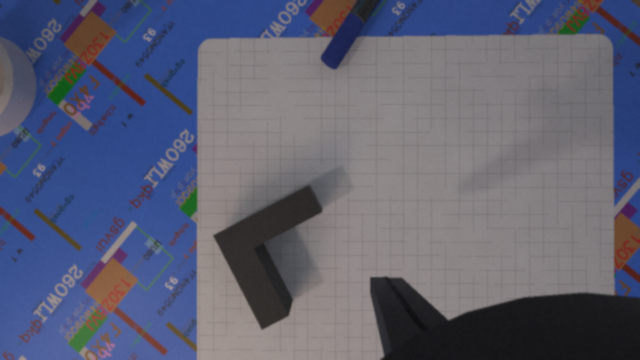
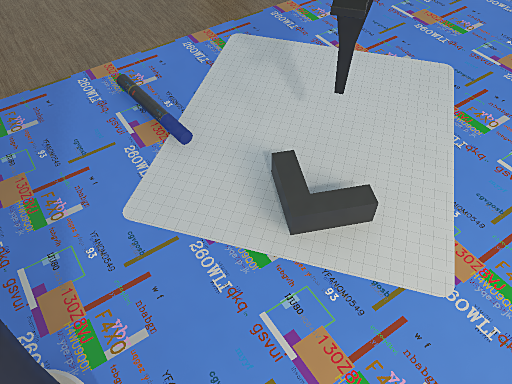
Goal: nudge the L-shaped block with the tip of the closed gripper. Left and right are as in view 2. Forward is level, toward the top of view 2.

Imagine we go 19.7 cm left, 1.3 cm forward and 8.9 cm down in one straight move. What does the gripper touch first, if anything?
The marker
